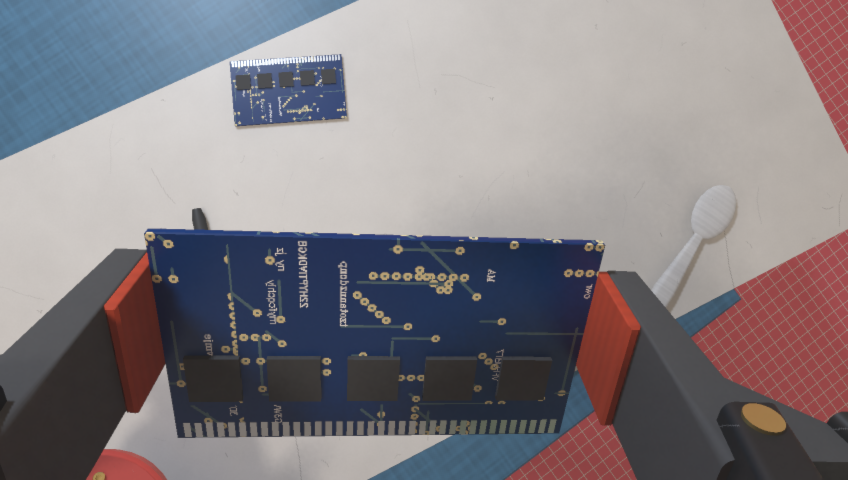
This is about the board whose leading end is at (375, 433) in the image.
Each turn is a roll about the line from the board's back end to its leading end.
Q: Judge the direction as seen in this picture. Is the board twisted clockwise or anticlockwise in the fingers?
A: Anticlockwise
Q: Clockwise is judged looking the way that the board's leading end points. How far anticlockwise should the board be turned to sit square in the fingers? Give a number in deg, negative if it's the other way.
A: -2.7
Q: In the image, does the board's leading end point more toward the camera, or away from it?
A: Away
